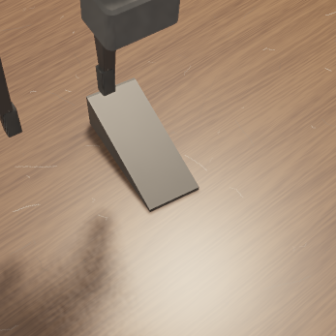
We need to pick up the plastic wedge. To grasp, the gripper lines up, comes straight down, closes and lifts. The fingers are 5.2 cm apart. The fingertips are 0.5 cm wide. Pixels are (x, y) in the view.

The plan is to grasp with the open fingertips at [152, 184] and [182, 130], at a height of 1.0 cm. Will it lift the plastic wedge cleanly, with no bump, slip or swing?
No.
